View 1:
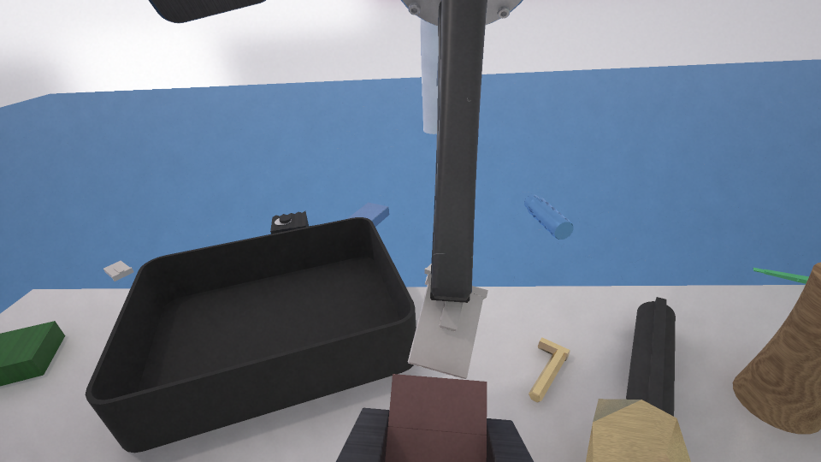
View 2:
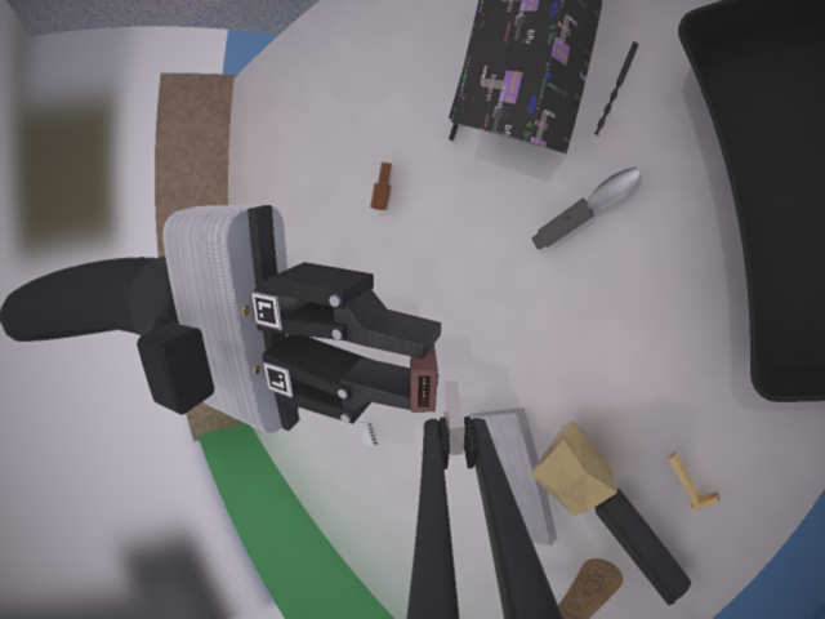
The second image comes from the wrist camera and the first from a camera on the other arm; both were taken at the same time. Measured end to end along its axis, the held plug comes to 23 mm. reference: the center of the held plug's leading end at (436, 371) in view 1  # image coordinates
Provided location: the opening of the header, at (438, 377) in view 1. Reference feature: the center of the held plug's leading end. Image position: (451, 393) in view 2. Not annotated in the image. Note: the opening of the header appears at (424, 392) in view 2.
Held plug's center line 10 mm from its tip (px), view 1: (445, 332)
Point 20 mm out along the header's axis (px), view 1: (442, 290)
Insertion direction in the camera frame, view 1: [-0.08, 0.94, -0.34]
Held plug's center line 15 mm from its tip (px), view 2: (454, 423)
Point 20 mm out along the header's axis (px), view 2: (426, 425)
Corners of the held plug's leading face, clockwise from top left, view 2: (444, 380), (456, 379), (456, 405), (445, 406)
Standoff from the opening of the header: 1 mm
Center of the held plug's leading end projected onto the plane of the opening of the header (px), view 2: (450, 391)
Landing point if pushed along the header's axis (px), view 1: (436, 377)

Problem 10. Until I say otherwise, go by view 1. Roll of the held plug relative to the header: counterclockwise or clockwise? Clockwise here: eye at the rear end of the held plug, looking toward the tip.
Counterclockwise

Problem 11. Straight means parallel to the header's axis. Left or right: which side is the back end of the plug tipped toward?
Right

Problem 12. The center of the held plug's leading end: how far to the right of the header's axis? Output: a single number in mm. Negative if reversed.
-1

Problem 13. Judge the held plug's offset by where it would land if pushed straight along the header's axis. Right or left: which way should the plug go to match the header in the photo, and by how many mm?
Right, 1 mm

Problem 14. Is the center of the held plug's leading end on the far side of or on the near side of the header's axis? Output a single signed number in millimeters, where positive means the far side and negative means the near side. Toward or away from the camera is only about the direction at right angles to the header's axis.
+10

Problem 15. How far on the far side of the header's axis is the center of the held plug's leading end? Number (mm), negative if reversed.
+10
